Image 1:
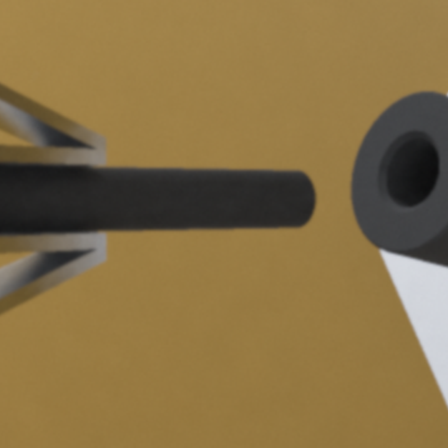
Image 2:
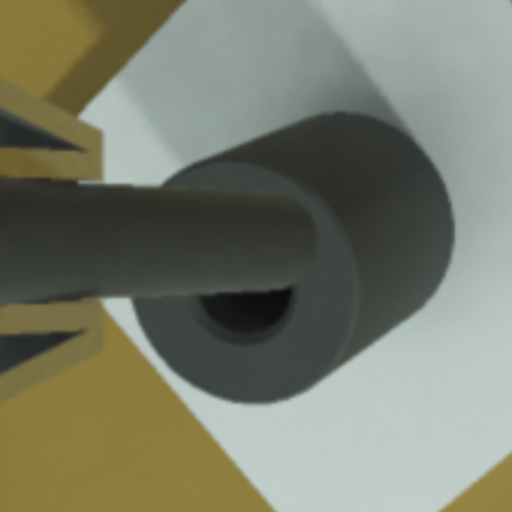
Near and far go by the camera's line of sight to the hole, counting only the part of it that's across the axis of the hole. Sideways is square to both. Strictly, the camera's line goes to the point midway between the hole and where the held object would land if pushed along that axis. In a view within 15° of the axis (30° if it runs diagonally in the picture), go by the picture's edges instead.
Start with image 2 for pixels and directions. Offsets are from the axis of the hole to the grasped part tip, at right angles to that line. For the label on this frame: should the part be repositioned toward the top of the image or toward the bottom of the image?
Bottom

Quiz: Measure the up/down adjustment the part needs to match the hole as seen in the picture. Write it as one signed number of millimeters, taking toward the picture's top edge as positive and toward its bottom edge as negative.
-1.6 mm

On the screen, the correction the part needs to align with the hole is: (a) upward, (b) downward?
(b) downward

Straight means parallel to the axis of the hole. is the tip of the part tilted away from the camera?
yes

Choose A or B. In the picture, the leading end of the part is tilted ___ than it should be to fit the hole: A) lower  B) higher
A

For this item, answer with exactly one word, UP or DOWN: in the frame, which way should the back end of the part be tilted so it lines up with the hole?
DOWN

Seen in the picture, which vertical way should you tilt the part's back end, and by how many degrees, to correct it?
Down, 10°

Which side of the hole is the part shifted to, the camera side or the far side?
The camera side, 9.9 mm.

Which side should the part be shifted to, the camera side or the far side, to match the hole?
The far side, 9.9 mm.
